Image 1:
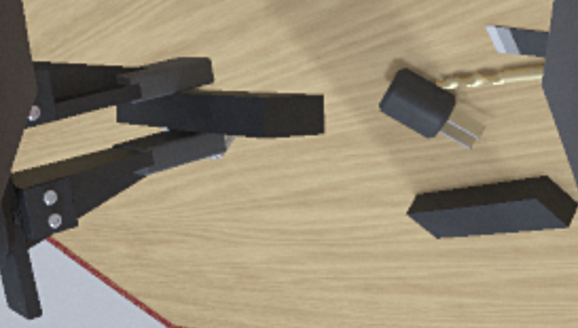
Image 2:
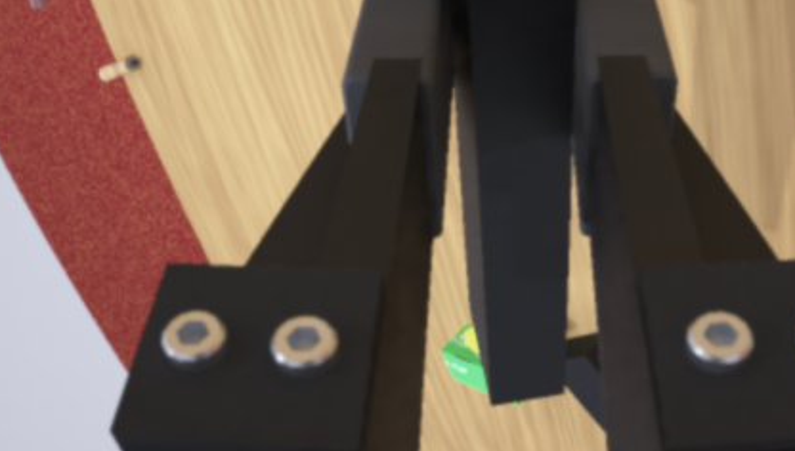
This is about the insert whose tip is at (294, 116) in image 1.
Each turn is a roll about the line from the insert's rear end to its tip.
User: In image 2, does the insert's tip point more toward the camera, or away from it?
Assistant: Away
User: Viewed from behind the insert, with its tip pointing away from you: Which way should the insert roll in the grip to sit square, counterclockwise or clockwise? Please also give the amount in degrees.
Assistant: Clockwise, 11 deg
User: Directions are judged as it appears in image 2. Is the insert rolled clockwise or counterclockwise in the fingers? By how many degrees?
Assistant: Counterclockwise, 11 deg
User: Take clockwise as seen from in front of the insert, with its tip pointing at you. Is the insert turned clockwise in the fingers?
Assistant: Yes
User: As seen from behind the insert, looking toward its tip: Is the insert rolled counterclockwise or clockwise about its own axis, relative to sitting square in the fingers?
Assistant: Counterclockwise
